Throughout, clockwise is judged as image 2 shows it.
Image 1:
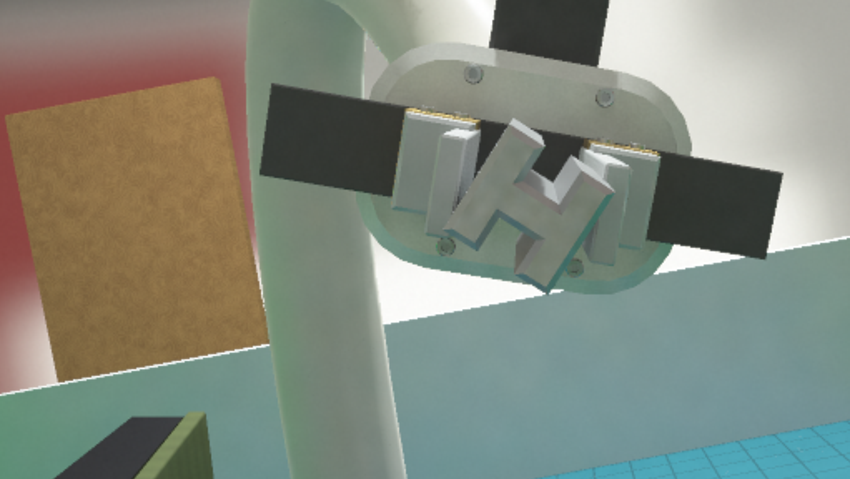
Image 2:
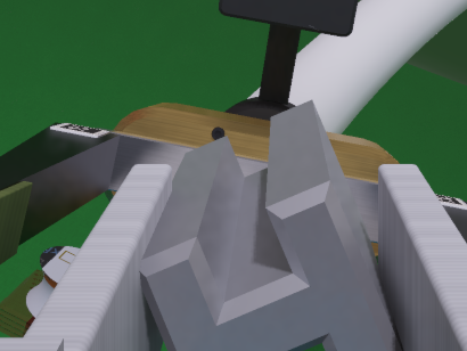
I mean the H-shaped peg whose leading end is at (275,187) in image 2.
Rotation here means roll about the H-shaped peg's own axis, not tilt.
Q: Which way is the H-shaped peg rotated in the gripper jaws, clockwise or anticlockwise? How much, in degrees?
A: anticlockwise, 23°
